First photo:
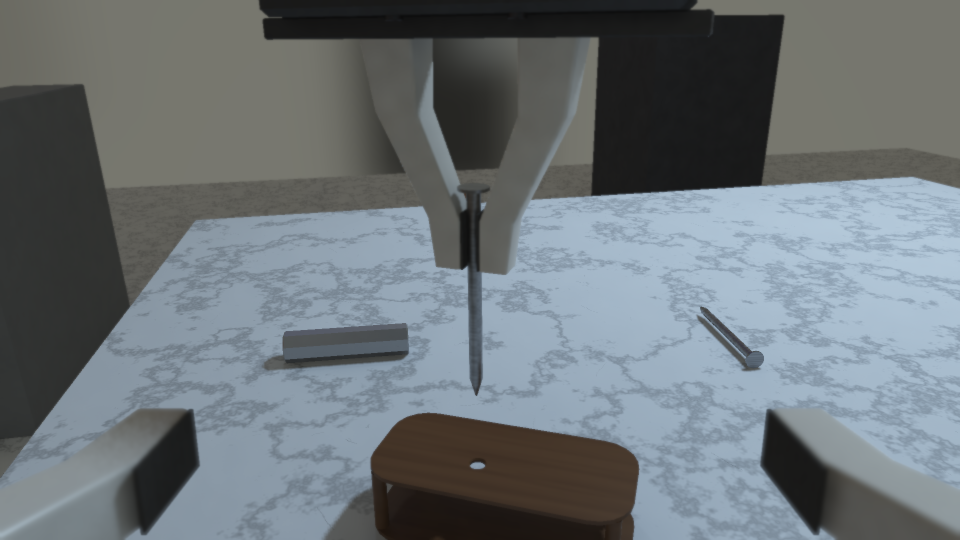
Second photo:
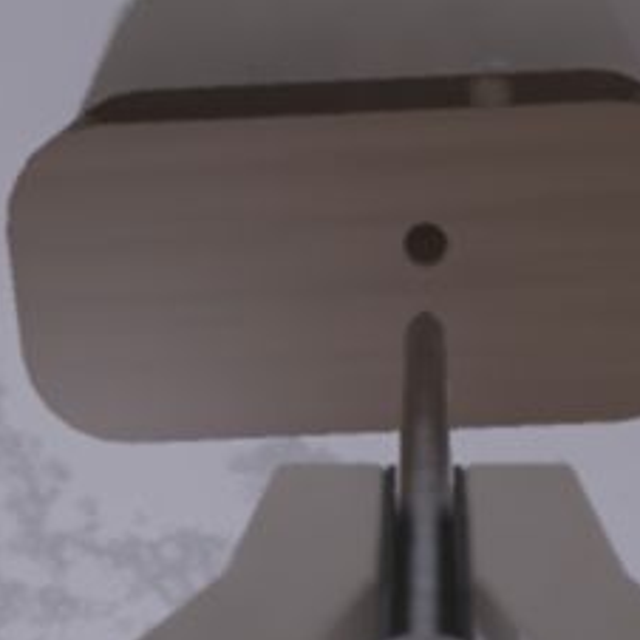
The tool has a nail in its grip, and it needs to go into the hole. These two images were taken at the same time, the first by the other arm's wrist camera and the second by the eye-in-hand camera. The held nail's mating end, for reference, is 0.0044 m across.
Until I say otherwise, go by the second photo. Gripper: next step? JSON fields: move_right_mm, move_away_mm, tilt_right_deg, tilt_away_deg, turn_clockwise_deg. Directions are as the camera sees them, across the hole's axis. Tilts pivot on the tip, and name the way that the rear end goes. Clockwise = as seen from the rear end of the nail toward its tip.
{"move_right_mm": 0.1, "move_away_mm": 0.5, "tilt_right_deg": 0, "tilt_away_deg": 0, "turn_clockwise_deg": 0}
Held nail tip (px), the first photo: [476, 395]
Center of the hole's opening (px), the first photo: [477, 463]
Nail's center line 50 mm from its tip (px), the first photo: [474, 252]
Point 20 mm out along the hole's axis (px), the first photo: [476, 413]
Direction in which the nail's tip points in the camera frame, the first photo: [0.01, 0.94, 0.34]
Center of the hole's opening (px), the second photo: [426, 243]
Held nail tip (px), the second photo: [425, 312]
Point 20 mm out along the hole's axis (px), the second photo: [426, 294]
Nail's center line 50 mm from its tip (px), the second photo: [424, 542]
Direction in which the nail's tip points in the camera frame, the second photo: [0.00, -0.24, 0.97]
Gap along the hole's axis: 27.4 mm
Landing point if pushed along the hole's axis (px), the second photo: [425, 240]
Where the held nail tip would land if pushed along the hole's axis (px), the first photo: [477, 464]
